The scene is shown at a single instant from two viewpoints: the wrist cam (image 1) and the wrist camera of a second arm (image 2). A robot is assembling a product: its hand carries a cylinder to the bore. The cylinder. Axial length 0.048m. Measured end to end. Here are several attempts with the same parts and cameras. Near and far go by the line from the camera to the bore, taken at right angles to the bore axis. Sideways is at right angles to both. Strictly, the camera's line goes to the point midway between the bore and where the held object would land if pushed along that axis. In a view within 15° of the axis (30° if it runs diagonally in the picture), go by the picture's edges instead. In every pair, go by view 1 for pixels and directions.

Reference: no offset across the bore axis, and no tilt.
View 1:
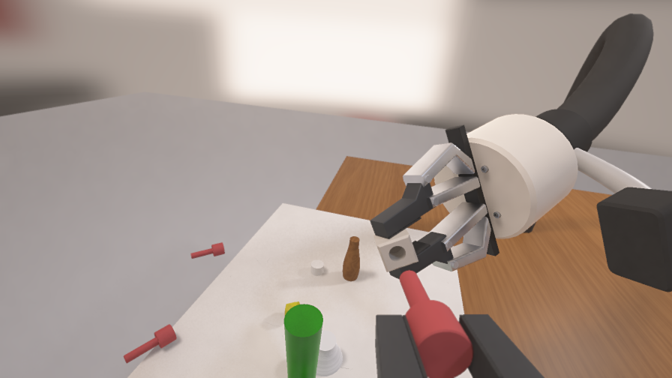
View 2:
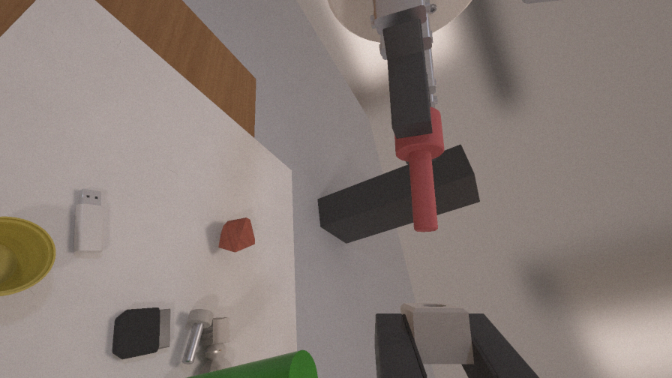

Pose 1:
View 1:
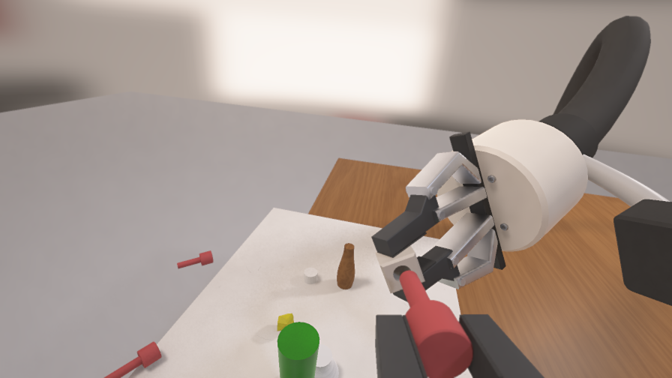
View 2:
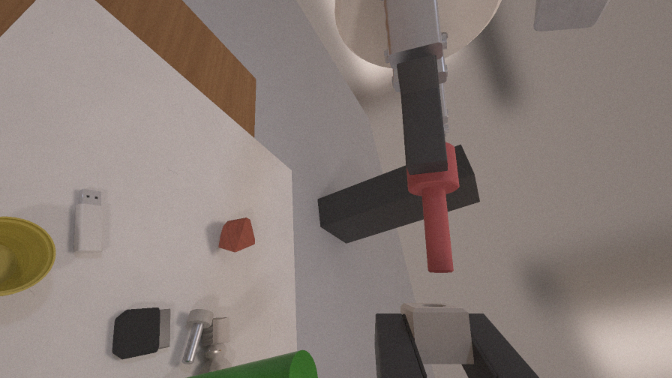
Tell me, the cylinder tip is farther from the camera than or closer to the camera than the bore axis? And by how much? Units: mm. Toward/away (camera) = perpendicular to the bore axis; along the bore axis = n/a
Closer, 4 mm
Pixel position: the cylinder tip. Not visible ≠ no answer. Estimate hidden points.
(408, 278)
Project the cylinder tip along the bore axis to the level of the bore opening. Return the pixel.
(402, 266)
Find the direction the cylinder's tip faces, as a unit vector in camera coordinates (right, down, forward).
[0.00, -0.23, 0.97]

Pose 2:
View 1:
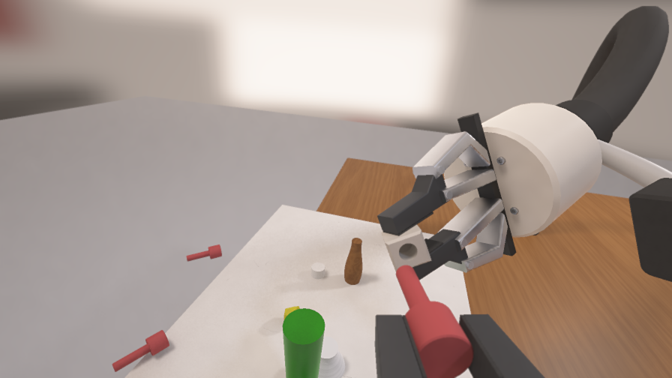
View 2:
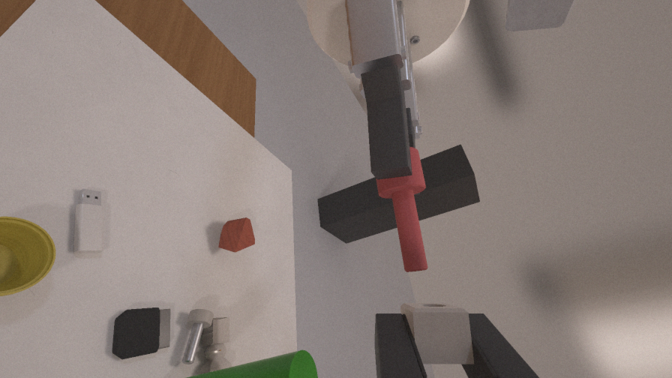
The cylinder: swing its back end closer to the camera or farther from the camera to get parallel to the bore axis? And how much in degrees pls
Closer, 7 deg
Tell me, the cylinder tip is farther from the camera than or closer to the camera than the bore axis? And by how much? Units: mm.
Farther, 3 mm
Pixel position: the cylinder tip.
(404, 272)
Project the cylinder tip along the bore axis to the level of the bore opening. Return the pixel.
(399, 261)
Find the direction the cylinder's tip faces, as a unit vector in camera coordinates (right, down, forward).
[-0.05, -0.32, 0.95]
